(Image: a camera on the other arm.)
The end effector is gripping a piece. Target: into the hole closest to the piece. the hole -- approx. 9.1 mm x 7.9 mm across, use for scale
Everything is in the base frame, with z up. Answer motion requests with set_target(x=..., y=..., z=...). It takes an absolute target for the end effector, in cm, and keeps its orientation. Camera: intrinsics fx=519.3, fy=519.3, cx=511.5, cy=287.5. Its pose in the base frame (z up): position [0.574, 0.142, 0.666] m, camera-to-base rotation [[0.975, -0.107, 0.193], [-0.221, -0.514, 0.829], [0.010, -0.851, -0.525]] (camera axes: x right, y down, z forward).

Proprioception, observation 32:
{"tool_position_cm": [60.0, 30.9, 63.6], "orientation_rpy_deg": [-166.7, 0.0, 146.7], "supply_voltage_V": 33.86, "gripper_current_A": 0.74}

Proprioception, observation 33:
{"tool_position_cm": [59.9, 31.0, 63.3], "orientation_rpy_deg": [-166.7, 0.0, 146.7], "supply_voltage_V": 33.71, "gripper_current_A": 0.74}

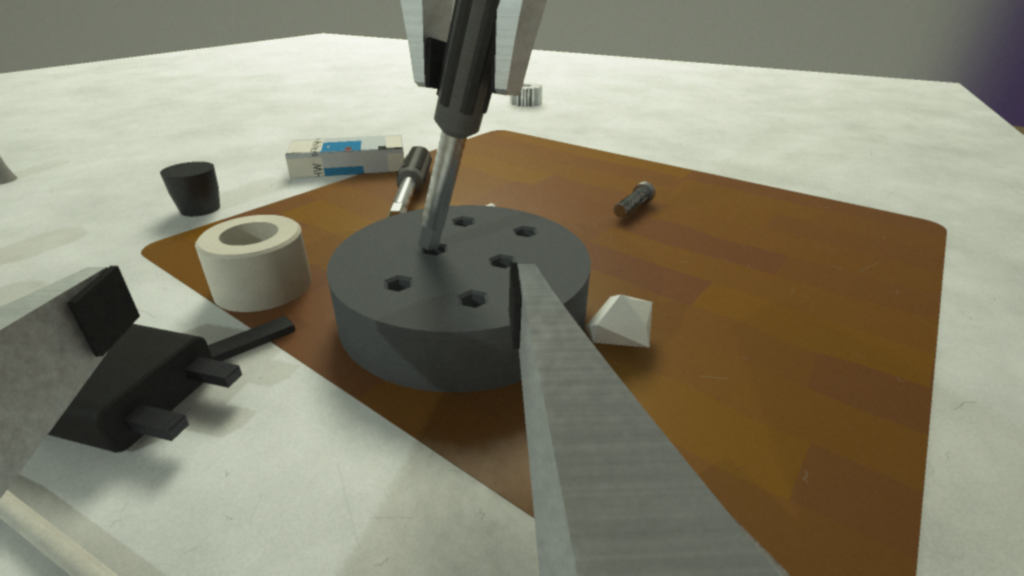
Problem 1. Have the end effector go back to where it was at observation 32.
set_target(x=60.0, y=30.9, z=63.6)
